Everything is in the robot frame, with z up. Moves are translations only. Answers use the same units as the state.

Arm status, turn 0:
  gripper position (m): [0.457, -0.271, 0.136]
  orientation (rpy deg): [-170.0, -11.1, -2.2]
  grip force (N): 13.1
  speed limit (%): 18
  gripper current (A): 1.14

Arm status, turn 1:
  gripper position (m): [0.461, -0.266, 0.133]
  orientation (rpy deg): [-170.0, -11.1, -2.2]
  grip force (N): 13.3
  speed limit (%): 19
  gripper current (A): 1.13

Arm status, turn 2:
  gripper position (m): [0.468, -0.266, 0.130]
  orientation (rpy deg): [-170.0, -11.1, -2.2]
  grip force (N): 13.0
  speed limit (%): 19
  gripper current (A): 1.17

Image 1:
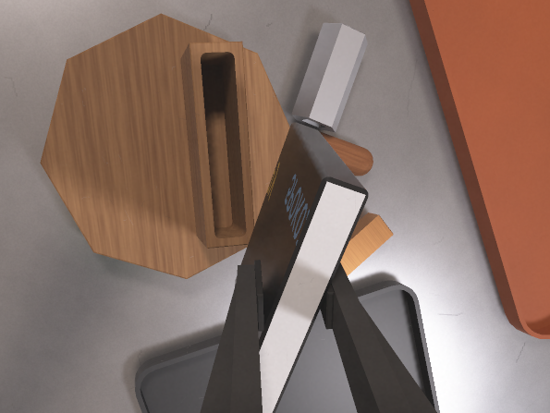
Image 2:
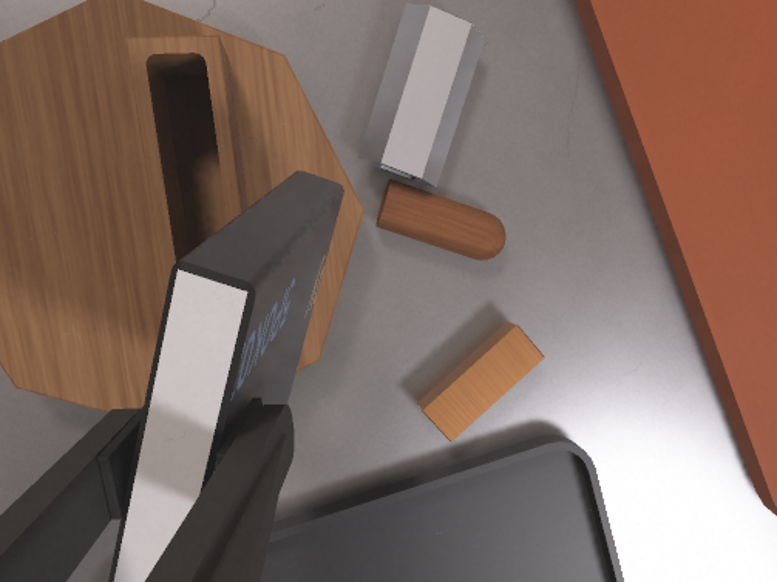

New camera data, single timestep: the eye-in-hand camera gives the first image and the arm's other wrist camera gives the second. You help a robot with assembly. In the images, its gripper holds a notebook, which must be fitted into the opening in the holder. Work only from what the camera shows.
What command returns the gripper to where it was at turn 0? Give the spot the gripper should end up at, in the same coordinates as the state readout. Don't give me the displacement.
[0.457, -0.271, 0.136]
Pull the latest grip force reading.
13.0 N
